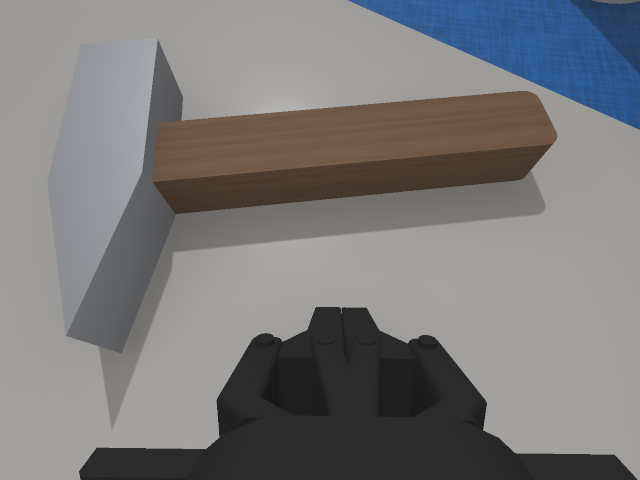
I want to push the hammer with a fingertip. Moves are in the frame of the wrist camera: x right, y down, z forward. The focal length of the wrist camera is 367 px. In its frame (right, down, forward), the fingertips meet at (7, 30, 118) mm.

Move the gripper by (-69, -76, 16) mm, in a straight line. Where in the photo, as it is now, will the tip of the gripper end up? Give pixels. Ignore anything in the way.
(149, 115)

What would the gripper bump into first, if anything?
The hammer

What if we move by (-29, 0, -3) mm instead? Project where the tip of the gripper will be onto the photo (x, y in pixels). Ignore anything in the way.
(249, 336)

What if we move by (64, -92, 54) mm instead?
(471, 108)
